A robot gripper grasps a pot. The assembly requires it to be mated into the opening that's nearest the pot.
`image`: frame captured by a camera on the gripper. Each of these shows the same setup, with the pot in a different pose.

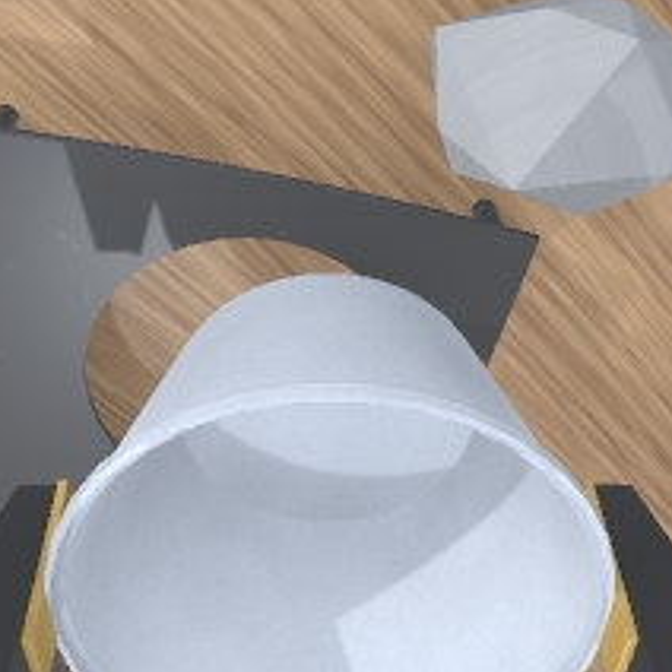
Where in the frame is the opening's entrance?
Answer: [247, 383]

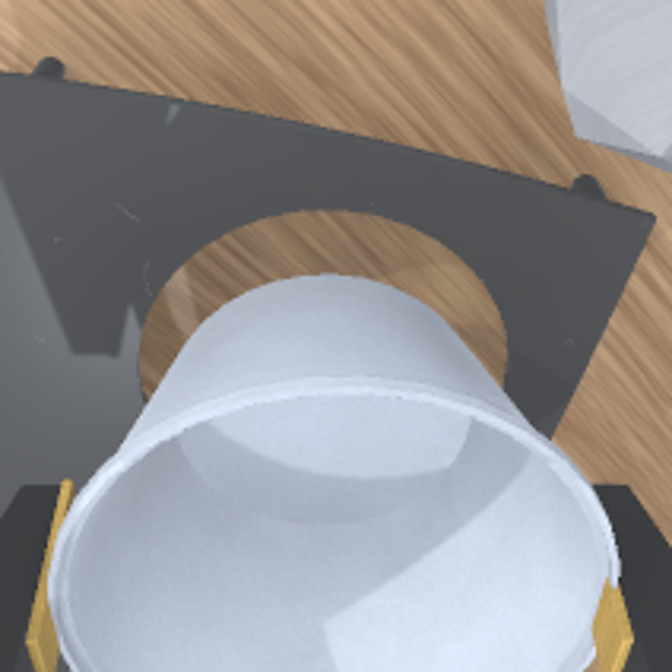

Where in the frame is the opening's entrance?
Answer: [323, 377]

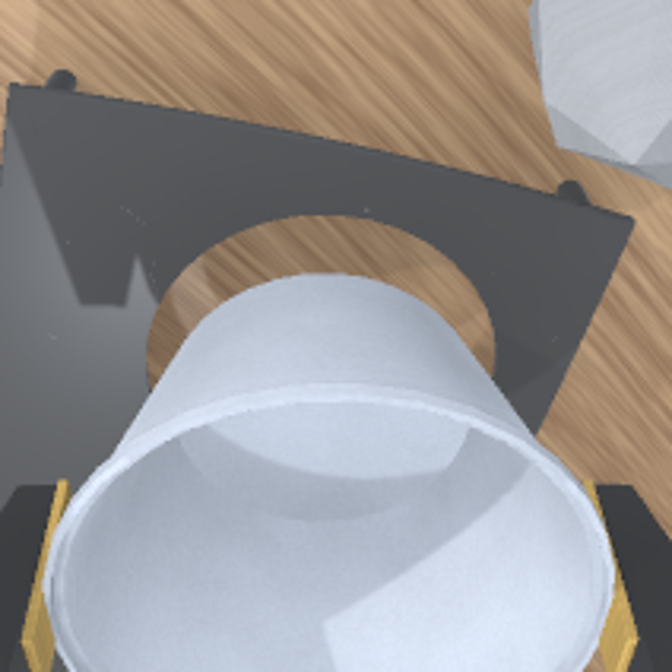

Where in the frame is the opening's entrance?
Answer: [321, 372]

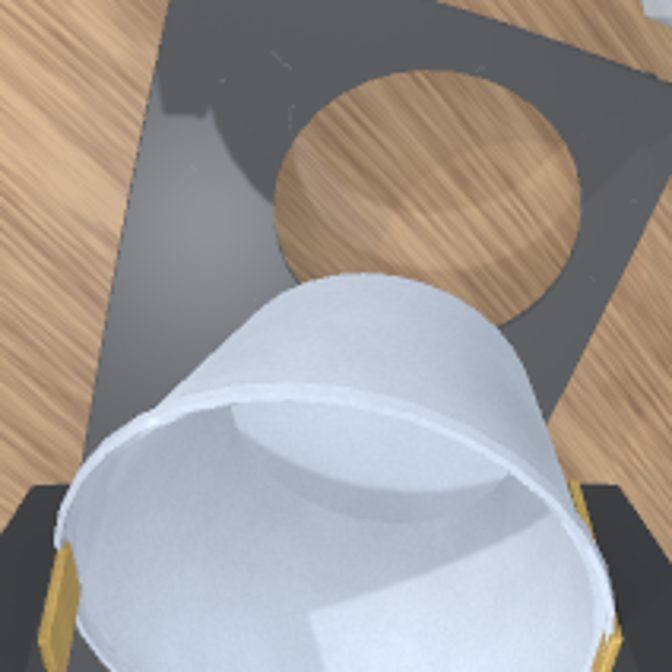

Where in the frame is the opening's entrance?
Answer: [429, 217]

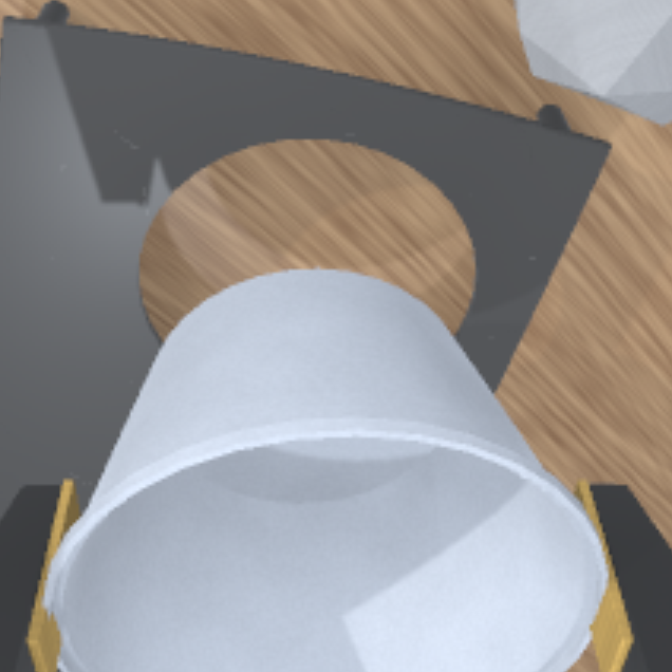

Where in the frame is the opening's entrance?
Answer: [307, 288]

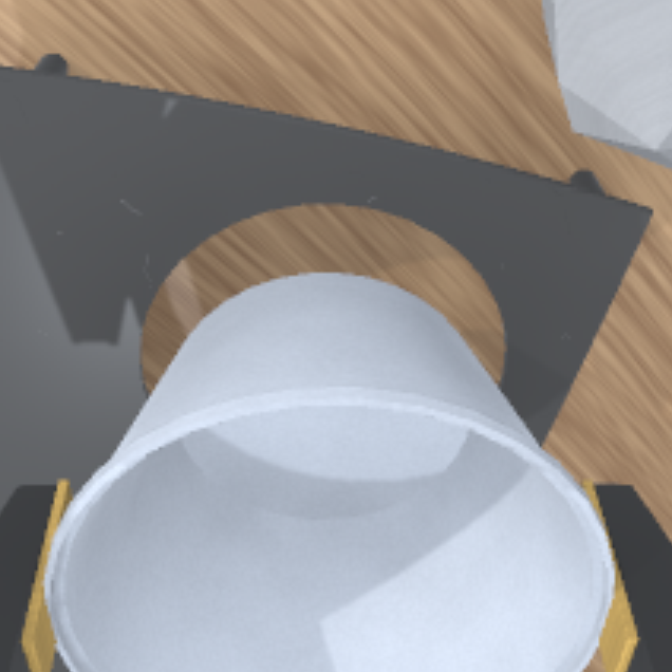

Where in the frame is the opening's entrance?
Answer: [323, 369]
